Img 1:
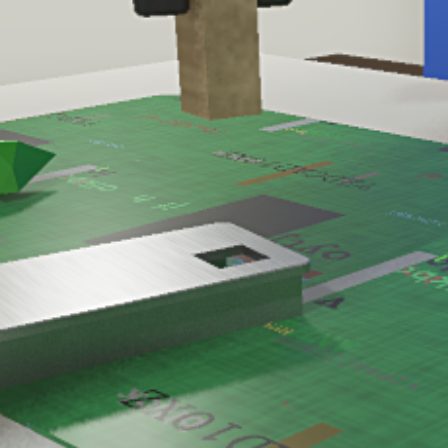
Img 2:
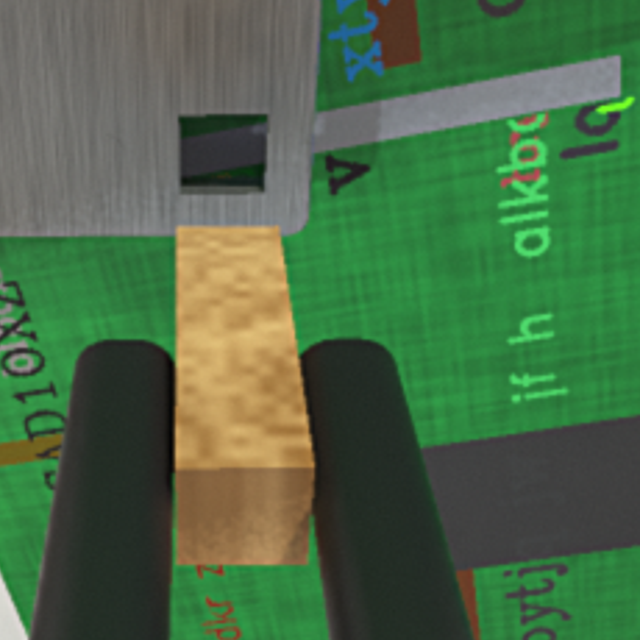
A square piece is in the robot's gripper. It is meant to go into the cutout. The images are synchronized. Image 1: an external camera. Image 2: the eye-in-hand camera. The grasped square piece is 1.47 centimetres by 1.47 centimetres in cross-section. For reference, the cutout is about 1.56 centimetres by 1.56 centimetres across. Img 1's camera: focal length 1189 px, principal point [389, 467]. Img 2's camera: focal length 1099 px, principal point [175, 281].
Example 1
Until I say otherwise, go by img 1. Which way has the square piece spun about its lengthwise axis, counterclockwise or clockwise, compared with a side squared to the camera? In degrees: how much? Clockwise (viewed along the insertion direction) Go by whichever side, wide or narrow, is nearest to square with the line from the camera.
Counterclockwise, 28.3°
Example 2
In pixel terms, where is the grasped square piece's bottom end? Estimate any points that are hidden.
[221, 112]
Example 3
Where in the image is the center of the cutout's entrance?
[231, 256]
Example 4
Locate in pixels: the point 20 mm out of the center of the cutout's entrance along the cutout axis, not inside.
[226, 180]
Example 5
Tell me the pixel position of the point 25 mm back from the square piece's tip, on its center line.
[215, 5]
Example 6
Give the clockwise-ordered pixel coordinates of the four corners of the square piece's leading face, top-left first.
[181, 111], [232, 105], [262, 113], [209, 120]
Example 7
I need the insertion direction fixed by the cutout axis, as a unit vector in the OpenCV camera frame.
[0.01, 0.89, 0.46]
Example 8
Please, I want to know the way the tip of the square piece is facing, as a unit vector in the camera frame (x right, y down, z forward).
[0.00, 0.89, 0.45]
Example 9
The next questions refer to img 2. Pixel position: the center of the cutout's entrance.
[222, 155]
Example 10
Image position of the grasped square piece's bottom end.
[227, 269]
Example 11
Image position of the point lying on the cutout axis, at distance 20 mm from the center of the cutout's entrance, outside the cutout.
[225, 210]
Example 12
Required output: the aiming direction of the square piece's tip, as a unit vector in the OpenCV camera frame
[0.00, -0.54, 0.84]
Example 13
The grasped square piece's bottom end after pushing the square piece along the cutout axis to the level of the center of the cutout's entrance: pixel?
[222, 157]
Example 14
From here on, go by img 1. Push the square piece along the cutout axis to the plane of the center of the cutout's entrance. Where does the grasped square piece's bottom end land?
[231, 256]
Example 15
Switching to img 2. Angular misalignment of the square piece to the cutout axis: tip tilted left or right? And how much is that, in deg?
Left, 0.6°
